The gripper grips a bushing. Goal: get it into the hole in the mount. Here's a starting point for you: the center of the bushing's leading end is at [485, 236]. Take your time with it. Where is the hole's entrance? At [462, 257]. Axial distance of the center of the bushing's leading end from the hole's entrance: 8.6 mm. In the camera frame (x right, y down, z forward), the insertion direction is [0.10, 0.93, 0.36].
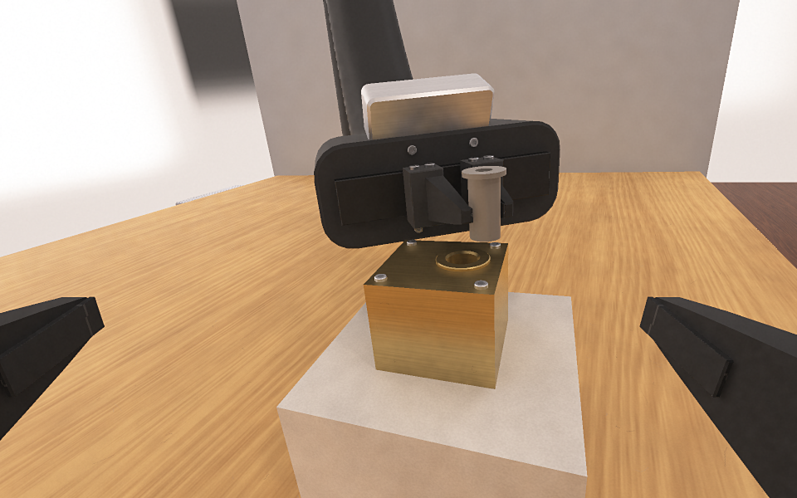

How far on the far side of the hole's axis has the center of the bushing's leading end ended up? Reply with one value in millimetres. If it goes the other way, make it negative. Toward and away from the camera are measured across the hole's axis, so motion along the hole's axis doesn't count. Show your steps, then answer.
Tip at [485, 236], hole at [462, 257]
Gap along the axis ≈ 8.6 mm
Pushed straight in, it lands at [485, 255]
Its miss has a component of 1.5 px farther from the camera
Scale that way ≈ 0.88 px/mm
Offset = 1.5 / 0.88 = 1.7 mm
Answer: 1.7
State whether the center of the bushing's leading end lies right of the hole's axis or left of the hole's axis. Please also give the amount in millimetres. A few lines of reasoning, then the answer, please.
Tip at [485, 236], hole at [462, 257]
Gap along the axis ≈ 8.6 mm
Pushed straight in, it lands at [485, 255]
Its miss has a component of 23.0 px right
Scale that way ≈ 2.33 px/mm
Offset = 23.0 / 2.33 = 9.9 mm
Answer: Right, 9.9 mm
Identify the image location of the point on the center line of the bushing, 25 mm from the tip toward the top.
[483, 178]
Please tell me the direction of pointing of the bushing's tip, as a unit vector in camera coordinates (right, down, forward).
[0.10, 0.93, 0.36]
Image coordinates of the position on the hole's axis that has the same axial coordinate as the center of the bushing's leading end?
[461, 238]
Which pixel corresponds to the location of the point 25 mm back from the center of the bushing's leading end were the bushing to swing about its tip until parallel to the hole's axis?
[483, 178]
